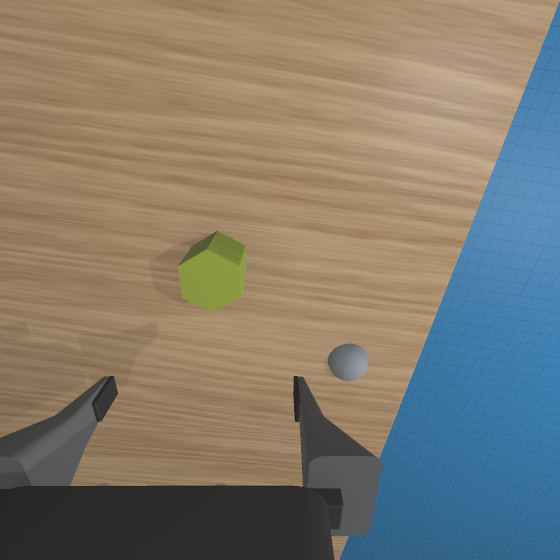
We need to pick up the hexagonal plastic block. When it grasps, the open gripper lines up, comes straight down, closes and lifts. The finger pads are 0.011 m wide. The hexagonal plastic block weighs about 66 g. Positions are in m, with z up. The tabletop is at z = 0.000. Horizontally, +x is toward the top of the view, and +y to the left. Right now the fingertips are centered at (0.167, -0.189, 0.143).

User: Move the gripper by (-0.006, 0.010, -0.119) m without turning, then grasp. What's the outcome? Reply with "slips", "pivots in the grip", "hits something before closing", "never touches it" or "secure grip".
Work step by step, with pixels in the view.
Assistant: Open fingertips: (171, 285) and (274, 285)
Their height above the table: 0.024 m
Way in: clear.
The fingers overlap it by 0.020 m from their tips.
Width at the pads: 0.044 m
Once gripped, the pads press on it head-on.
Weight: about 66 g
Center of mass: (215, 270), 0.013 m horizontally from the middle of where it's gripped
The pads can hold that.
Answer: secure grip
